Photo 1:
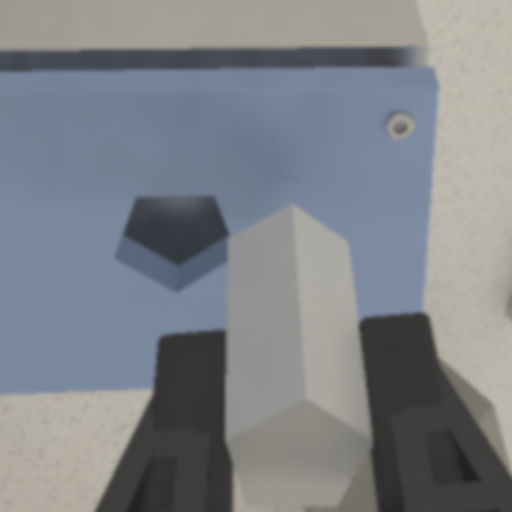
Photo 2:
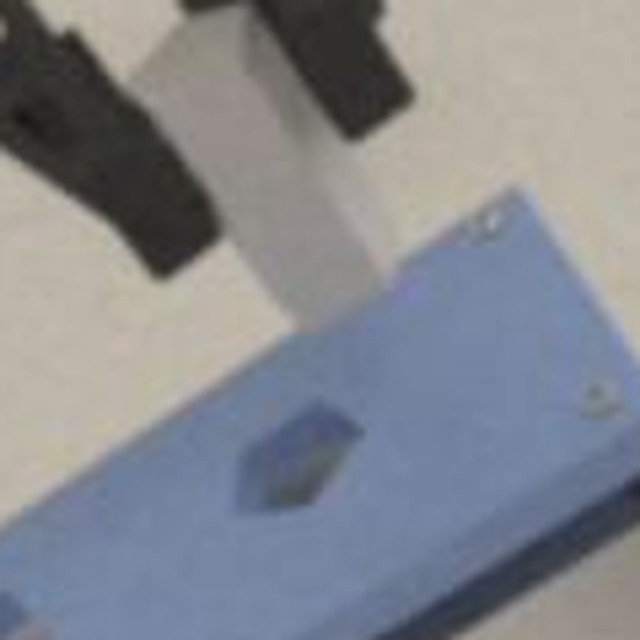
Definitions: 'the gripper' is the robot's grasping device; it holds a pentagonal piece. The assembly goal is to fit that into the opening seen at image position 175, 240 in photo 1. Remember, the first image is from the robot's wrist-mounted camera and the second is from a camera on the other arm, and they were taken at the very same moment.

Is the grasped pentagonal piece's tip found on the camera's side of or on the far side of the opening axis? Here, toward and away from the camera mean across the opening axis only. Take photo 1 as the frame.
camera's side

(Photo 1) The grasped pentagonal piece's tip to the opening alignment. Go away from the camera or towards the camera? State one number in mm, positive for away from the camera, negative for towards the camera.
6.8
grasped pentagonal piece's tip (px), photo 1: [286, 256]
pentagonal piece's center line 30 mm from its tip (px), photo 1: [297, 450]
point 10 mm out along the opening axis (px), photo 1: [171, 290]
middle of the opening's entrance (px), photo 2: [292, 461]
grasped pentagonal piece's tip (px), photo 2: [341, 278]
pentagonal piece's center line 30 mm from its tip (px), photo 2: [192, 64]
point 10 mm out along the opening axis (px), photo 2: [243, 398]
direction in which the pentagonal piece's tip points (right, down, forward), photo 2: [0.53, 0.63, 0.56]
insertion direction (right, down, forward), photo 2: [0.54, 0.64, 0.55]
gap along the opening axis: 11.9 mm
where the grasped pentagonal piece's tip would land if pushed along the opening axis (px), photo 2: [395, 355]
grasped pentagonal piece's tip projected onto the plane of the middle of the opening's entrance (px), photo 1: [283, 198]
